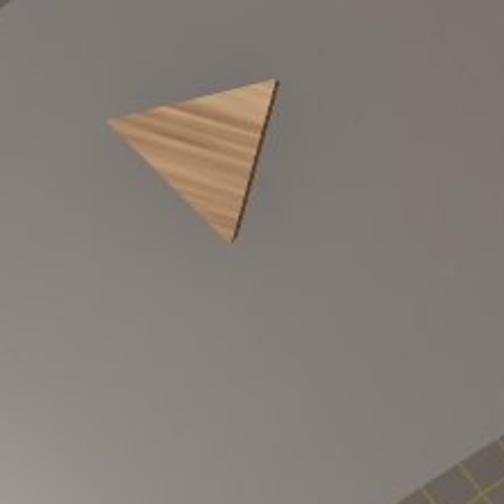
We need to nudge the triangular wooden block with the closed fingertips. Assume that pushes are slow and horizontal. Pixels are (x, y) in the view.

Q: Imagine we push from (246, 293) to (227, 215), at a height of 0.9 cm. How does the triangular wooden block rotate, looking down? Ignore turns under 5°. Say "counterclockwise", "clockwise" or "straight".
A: straight
